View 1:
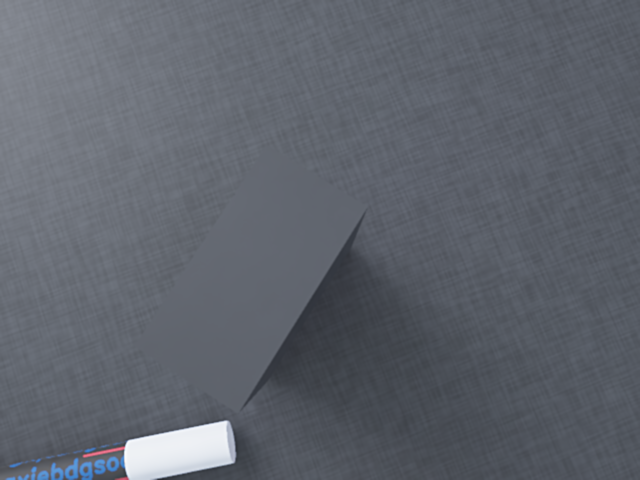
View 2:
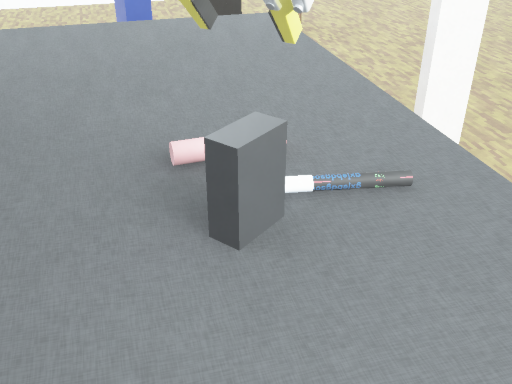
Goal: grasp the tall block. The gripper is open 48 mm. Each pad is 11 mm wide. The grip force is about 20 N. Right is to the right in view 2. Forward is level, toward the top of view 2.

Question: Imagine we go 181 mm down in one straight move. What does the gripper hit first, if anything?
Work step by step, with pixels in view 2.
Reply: Path of the gripper's tip: [249, 28] to [250, 276]
Height above the table: 196 mm to 16 mm
Nothing is in the way.
Answer: Nothing
